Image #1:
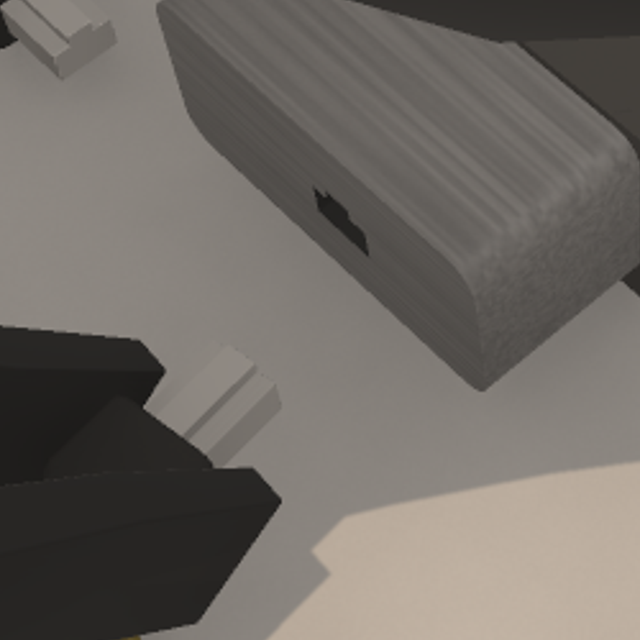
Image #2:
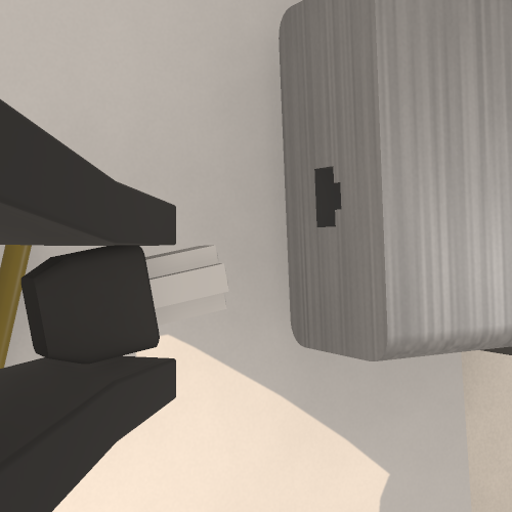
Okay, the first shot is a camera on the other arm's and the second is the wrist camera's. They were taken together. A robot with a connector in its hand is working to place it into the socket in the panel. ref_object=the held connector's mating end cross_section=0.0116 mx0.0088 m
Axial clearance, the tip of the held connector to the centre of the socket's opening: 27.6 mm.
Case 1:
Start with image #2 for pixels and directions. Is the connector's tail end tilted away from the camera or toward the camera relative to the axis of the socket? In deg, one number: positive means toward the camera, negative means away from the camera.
1
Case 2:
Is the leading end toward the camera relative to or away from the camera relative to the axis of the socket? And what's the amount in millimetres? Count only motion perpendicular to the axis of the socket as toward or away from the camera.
Toward, 5.7 mm
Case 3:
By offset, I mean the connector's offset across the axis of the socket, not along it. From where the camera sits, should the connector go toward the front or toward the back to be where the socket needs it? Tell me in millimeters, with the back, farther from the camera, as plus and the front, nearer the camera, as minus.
+5.7 mm
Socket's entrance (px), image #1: [341, 222]
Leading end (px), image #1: [249, 372]
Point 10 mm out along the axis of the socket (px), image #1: [289, 261]
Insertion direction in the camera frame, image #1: [0.71, -0.60, 0.36]
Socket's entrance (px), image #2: [324, 197]
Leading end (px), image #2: [214, 276]
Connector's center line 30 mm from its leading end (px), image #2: [57, 311]
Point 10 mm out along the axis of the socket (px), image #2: [280, 198]
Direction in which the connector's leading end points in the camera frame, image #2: [0.92, -0.19, 0.33]
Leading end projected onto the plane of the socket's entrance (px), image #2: [344, 267]
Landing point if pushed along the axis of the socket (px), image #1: [398, 256]
